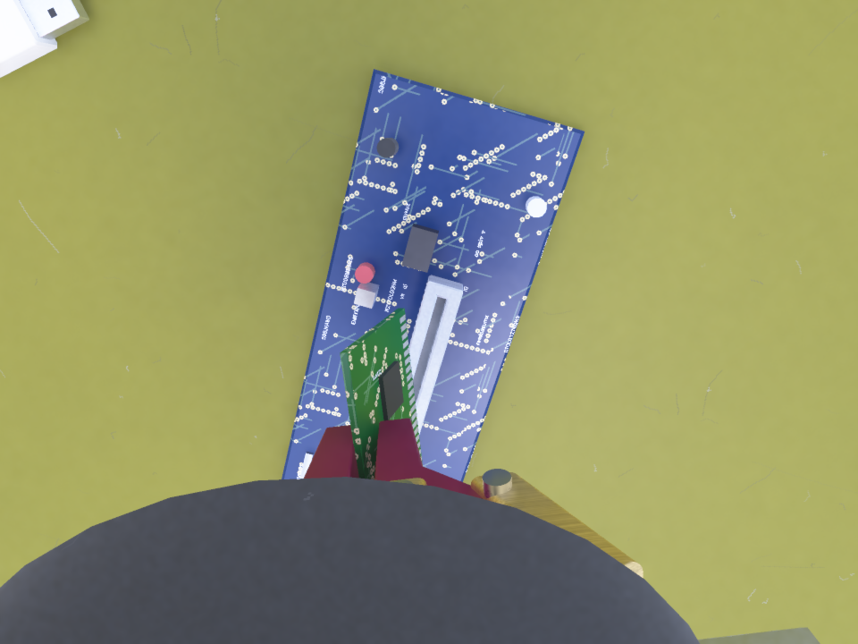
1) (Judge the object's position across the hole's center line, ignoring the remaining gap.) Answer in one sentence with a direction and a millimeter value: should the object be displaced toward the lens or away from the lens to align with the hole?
It should be displaced 4.1 mm away from the lens.

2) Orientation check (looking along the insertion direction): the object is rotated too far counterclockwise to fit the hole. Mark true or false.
True

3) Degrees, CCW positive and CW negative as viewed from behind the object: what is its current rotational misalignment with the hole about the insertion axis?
22°

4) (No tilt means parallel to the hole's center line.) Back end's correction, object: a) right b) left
a
